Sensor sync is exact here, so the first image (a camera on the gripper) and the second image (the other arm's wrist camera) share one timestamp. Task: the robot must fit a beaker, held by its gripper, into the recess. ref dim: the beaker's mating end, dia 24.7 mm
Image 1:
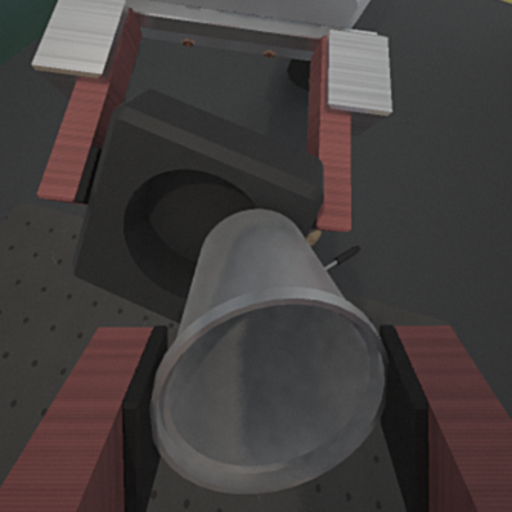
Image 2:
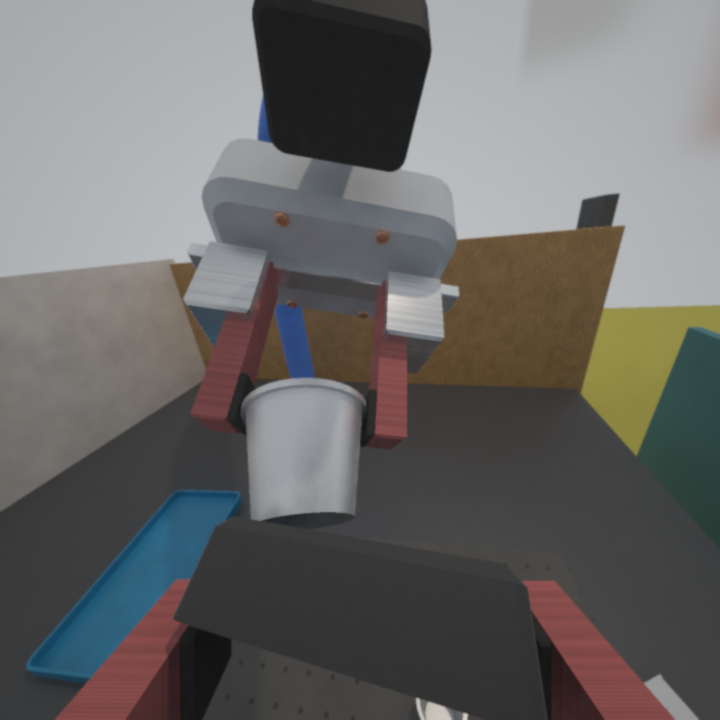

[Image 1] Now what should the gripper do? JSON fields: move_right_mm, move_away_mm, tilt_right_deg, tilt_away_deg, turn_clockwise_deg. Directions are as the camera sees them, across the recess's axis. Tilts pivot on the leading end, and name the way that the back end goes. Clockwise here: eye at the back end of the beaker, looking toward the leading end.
{"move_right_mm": -14.7, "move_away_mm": 5.3, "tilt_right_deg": -15, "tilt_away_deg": 7, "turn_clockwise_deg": 0}
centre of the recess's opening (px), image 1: [194, 238]
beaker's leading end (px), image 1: [253, 256]
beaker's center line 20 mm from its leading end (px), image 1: [265, 337]
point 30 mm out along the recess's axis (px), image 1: [136, 362]
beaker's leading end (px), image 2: [304, 522]
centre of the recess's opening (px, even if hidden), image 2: [363, 556]
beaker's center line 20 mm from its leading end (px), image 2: [305, 444]
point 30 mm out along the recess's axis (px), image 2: [381, 440]
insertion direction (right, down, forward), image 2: [-0.18, 0.75, -0.63]
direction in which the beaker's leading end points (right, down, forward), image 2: [0.10, 0.80, -0.59]
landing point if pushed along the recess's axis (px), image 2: [299, 540]
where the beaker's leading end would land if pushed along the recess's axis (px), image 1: [256, 244]

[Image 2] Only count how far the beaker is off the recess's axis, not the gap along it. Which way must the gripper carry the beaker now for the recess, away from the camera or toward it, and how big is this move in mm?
Away from the camera, 0.9 mm.

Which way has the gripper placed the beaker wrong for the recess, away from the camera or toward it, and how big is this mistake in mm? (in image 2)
Toward the camera, 0.9 mm.
